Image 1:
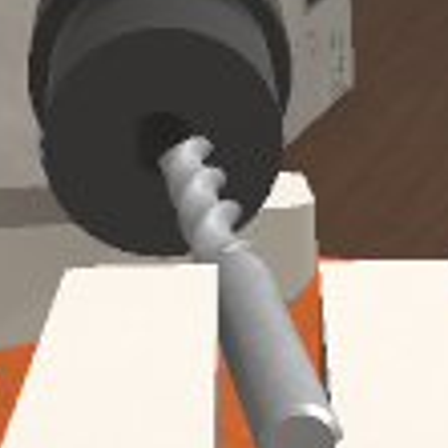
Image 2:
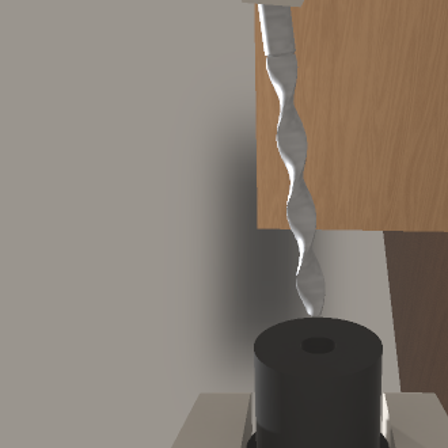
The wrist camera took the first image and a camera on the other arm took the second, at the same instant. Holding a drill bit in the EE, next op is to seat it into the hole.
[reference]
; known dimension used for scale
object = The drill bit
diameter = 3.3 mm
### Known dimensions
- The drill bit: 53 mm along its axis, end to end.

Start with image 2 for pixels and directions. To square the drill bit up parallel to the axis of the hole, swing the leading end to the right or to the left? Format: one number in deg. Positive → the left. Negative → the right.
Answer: 7
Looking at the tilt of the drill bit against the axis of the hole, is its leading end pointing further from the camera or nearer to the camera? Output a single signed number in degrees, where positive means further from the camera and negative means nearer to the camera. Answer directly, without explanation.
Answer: -4
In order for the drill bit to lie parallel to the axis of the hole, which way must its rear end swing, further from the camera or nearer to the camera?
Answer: nearer
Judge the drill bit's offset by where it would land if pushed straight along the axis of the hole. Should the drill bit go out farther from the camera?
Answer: No
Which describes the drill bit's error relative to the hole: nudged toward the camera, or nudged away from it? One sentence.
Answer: It's nudged away from the camera.
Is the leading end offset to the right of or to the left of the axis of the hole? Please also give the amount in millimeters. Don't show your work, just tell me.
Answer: 0 mm
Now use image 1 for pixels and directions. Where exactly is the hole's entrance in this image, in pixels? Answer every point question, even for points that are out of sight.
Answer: (162, 143)
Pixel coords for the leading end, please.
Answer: (185, 154)
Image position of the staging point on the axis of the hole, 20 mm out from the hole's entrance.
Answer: (166, 265)
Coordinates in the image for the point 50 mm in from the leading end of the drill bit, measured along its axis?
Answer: (292, 423)
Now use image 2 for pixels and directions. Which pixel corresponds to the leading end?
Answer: (314, 311)
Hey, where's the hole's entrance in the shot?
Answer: (318, 345)
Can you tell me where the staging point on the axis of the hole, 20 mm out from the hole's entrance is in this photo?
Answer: (318, 178)
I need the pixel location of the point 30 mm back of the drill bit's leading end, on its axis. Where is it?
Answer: (279, 47)
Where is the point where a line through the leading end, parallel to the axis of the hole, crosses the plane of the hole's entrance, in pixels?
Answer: (314, 339)
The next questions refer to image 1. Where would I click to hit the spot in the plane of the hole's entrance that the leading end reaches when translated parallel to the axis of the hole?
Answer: (184, 135)
